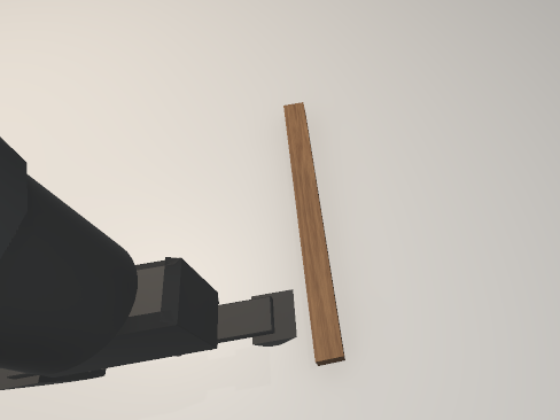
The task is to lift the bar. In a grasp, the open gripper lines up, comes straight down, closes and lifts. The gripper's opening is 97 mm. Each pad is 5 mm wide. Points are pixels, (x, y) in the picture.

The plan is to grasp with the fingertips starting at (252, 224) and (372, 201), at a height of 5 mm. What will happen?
It's held firmly, and lifts cleanly.
